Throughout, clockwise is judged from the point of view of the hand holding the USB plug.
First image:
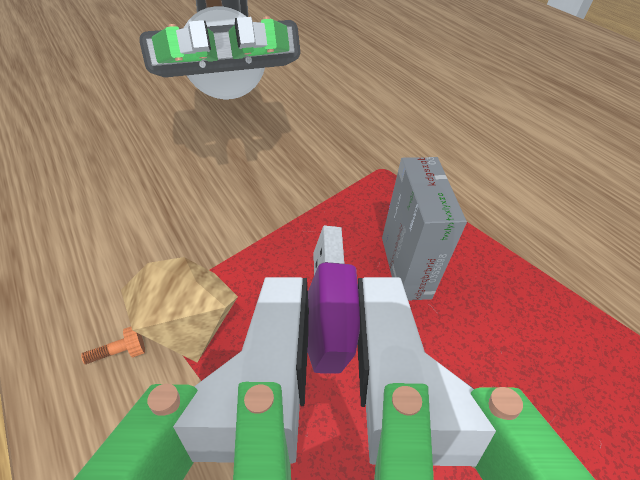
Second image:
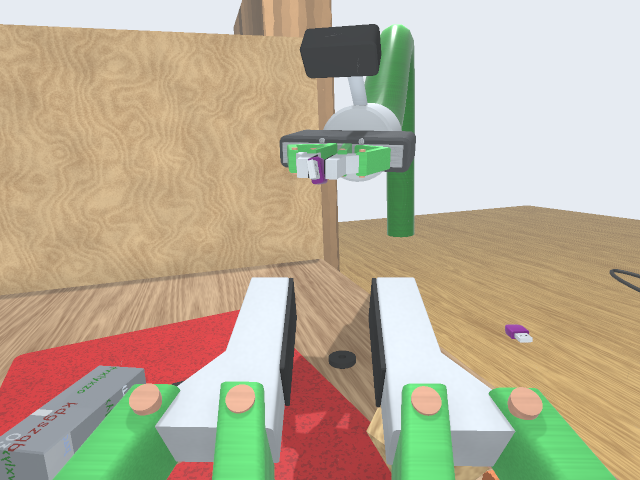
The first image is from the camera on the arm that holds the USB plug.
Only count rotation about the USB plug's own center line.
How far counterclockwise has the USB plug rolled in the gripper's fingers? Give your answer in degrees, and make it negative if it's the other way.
-14
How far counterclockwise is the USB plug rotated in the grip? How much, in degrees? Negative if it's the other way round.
-14
